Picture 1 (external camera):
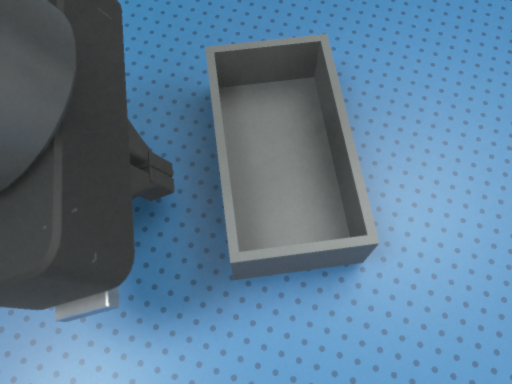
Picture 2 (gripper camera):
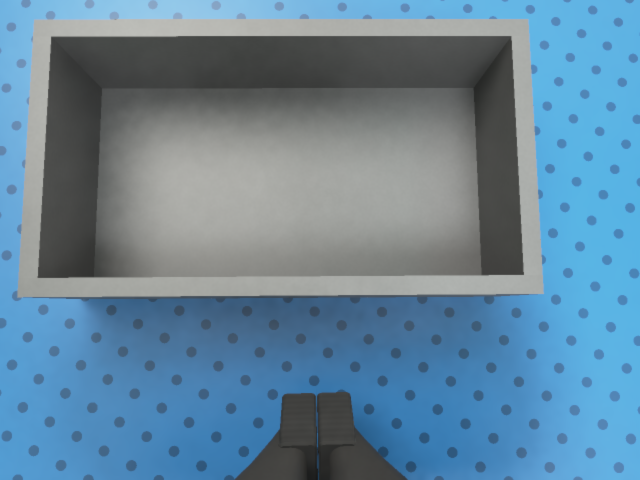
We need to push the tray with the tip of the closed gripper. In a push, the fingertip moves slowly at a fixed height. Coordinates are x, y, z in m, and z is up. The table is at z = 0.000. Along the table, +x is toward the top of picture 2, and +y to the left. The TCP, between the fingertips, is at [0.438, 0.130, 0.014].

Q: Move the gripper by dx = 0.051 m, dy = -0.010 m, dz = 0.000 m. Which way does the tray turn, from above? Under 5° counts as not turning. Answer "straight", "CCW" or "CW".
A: CCW
